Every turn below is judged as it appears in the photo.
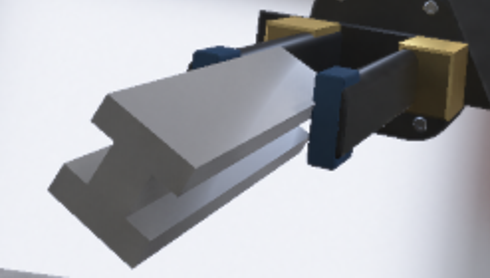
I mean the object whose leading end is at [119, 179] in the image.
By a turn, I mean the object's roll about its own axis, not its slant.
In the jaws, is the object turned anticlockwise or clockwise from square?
Clockwise
